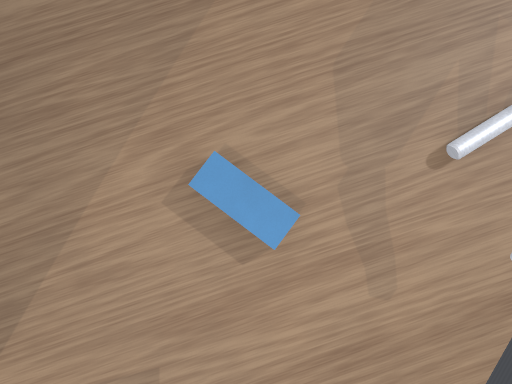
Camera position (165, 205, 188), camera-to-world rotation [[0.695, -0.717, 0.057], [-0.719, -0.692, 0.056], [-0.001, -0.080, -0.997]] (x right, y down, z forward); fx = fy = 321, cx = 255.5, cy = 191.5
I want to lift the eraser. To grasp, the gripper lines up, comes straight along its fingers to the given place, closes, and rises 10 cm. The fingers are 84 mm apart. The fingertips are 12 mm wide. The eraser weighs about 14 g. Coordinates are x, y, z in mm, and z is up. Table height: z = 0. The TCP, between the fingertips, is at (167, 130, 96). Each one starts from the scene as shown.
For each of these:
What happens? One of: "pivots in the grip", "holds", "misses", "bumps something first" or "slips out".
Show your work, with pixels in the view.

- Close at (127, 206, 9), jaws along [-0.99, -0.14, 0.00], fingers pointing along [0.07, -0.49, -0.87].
Open fingertips: (160, 329) and (251, 204)
Their height above the table: 9 mm
Way in: a finger hits the eraser at (246, 183).
Answer: bumps something first

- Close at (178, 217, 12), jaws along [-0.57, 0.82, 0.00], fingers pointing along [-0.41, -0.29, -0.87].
Open fingertips: (181, 173) and (332, 197)
Their height above the table: 12 mm
Way in: clear.
The fingers overlap it by 4 mm from their tips.
They meet a corner or a slope.
That's too steep for friction to hold.
Answer: slips out
